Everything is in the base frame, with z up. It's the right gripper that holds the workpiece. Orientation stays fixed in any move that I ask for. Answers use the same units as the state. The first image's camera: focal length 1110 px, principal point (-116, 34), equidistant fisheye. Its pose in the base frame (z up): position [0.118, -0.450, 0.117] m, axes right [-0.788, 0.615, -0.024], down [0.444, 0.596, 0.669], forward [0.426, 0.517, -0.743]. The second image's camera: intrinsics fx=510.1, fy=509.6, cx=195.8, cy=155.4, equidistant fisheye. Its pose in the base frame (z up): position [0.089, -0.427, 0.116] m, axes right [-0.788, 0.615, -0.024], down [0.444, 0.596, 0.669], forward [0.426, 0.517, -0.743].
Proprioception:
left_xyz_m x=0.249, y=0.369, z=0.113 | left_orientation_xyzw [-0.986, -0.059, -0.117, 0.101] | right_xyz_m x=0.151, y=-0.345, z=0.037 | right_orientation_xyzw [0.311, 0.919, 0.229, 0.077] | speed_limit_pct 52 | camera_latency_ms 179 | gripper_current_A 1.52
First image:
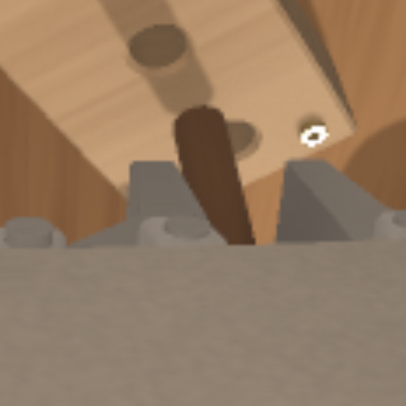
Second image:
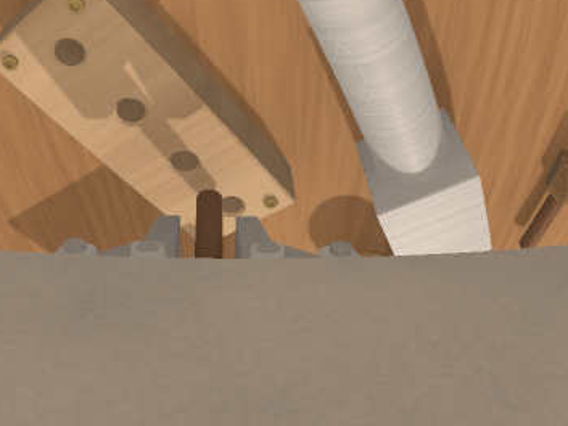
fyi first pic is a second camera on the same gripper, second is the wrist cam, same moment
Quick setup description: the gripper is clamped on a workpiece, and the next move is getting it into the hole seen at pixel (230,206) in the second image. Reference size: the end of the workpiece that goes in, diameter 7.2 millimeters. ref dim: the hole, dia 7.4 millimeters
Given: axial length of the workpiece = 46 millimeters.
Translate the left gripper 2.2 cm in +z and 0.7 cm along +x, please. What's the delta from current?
x=0.007, y=0.000, z=0.022
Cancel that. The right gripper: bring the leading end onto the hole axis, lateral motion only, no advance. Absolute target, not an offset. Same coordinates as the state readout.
x=0.150, y=-0.336, z=0.037
